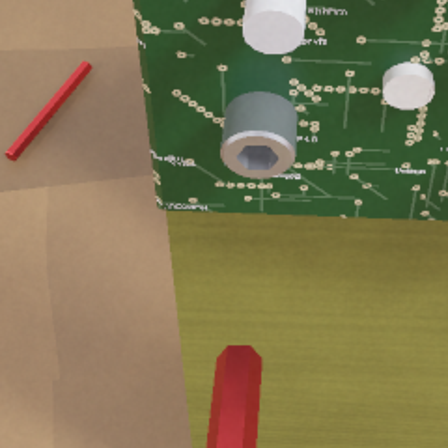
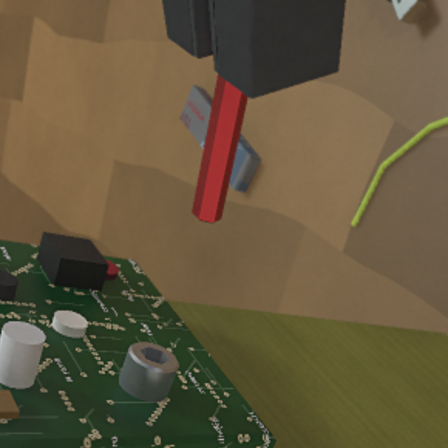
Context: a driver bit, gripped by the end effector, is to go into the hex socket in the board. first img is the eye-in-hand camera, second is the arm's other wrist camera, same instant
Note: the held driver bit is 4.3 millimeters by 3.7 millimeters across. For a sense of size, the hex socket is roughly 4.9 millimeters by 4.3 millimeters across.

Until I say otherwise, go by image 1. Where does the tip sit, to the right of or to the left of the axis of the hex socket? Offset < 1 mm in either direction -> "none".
none
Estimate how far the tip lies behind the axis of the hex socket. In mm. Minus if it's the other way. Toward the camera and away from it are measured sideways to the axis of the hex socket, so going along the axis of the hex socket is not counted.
0.0
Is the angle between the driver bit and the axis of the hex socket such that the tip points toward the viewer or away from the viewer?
Away
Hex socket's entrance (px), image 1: [257, 157]
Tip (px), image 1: [239, 356]
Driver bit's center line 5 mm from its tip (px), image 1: [235, 403]
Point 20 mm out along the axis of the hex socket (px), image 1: [242, 323]
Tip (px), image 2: [206, 217]
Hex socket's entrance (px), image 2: [154, 355]
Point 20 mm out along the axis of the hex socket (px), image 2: [197, 239]
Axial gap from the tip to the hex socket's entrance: 23.3 mm
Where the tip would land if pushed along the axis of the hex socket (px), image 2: [155, 355]
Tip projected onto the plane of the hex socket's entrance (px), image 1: [257, 158]
